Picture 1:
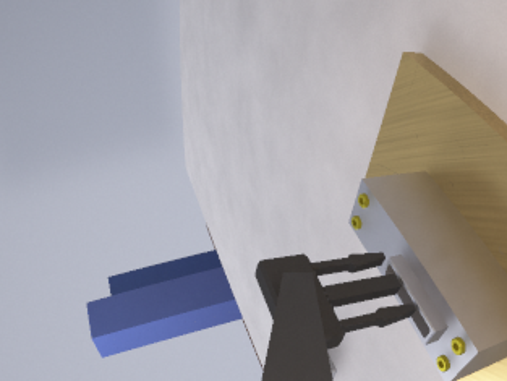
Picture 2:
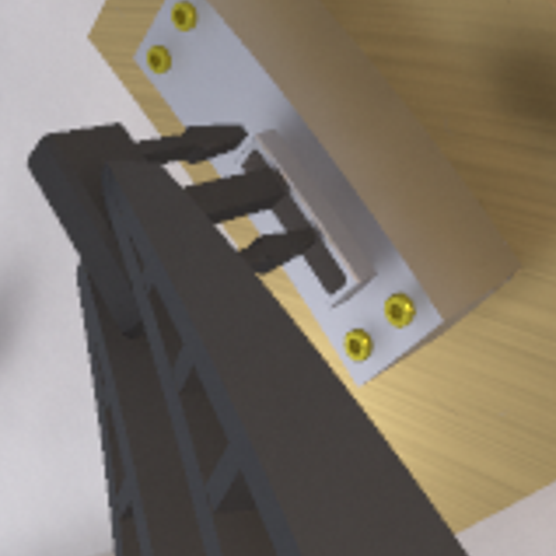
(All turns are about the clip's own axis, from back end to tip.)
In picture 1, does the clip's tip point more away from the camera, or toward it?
Away
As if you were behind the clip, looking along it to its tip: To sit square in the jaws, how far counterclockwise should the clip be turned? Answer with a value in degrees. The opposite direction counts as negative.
+20
